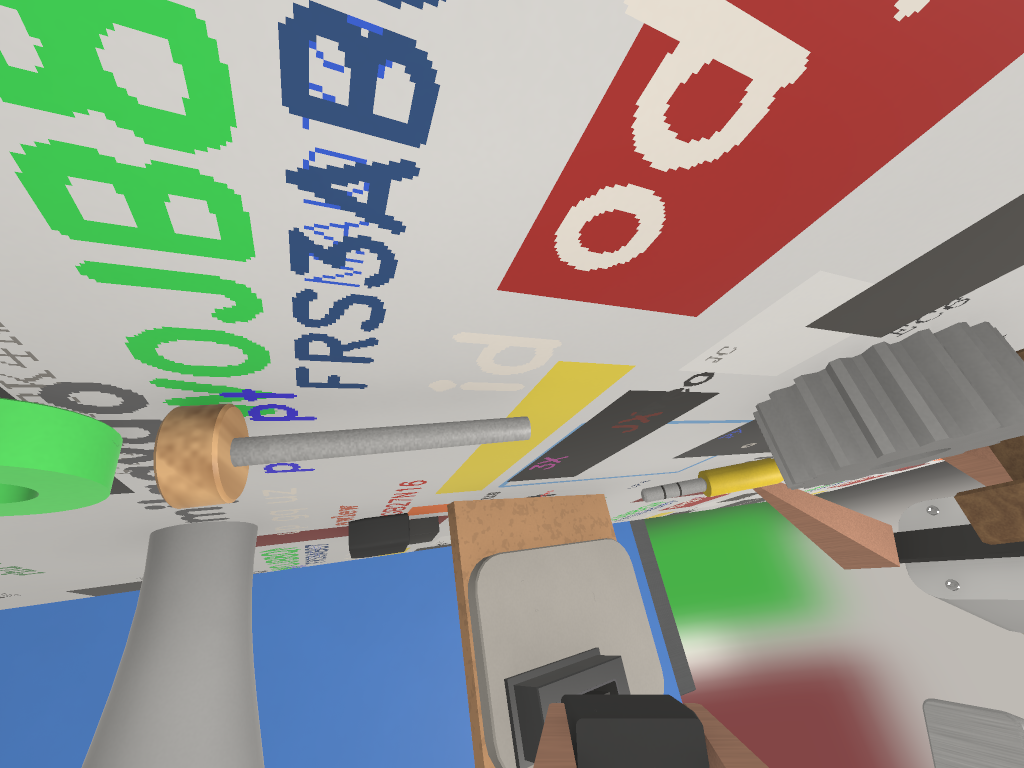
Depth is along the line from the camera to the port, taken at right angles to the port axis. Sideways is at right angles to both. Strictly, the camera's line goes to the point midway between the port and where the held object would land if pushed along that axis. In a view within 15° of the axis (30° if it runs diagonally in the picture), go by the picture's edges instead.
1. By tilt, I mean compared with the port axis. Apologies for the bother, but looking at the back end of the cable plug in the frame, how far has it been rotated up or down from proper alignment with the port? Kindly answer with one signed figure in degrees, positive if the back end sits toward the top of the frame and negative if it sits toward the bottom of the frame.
-11°
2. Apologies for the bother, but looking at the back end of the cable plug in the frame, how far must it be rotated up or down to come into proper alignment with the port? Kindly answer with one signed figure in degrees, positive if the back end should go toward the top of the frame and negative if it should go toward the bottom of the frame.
+11°
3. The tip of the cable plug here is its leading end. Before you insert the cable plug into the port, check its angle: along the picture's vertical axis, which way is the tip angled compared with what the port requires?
Up
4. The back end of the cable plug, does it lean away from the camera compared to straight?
No
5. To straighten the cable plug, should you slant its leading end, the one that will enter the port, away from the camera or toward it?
toward
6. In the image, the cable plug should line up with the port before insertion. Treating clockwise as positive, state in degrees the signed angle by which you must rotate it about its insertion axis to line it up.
-10°
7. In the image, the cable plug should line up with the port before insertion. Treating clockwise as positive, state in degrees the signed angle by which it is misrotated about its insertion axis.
+10°
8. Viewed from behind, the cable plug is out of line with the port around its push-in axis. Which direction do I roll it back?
Counterclockwise
